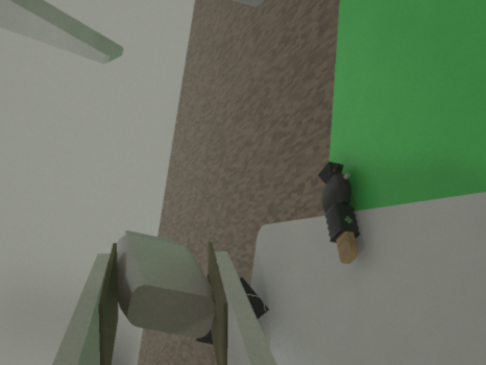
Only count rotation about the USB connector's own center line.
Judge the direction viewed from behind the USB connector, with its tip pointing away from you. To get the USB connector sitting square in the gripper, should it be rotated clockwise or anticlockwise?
anticlockwise
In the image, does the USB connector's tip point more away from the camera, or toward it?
away
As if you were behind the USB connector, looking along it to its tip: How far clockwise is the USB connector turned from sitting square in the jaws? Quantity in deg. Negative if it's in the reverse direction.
15
